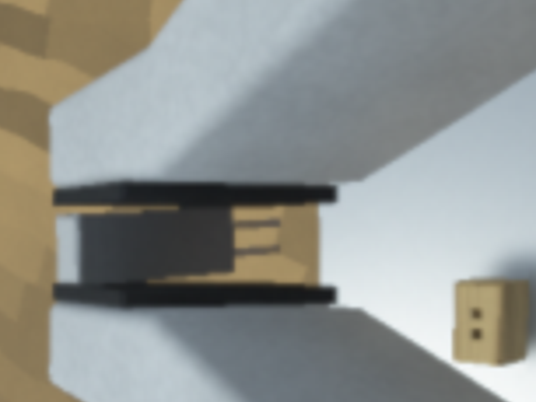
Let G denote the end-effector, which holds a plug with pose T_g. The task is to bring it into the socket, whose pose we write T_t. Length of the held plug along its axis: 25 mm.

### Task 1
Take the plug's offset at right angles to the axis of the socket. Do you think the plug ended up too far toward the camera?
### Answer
Yes
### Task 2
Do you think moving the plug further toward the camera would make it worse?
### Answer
Yes
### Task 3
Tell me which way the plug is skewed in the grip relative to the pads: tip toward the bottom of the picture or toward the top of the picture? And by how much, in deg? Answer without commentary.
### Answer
3 degrees up
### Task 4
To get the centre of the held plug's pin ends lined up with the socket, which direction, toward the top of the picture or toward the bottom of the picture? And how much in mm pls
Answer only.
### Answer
12 mm down
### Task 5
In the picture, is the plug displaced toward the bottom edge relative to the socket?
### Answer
No
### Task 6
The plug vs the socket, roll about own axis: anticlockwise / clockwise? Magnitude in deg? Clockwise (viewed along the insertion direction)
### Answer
Unclear from this view: probably between 25 degrees clockwise and 13 degrees anticlockwise. I'd look again from closer, or from another side.
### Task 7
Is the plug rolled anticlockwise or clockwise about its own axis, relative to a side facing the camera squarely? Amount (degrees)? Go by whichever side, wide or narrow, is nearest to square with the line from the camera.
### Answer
Unclear from this view: probably between 11 degrees clockwise and 27 degrees anticlockwise. I'd look again from closer, or from another side.
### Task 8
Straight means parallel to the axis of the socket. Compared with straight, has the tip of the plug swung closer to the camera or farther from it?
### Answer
closer
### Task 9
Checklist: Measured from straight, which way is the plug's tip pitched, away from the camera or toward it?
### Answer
The tip is pitched 10° toward the camera.
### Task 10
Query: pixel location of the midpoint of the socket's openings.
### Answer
[476, 324]
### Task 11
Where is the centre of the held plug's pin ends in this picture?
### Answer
[277, 236]
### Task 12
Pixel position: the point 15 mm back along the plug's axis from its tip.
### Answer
[159, 243]
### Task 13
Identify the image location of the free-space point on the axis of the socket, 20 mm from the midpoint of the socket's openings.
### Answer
[399, 339]
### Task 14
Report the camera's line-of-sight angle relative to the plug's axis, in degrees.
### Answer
47
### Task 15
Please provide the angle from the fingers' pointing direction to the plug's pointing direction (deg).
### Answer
78
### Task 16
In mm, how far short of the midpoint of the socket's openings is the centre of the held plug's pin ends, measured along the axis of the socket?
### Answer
45 mm
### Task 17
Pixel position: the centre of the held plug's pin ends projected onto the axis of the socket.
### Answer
[273, 364]
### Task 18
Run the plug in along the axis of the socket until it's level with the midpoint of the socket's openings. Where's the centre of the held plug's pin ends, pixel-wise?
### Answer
[480, 223]
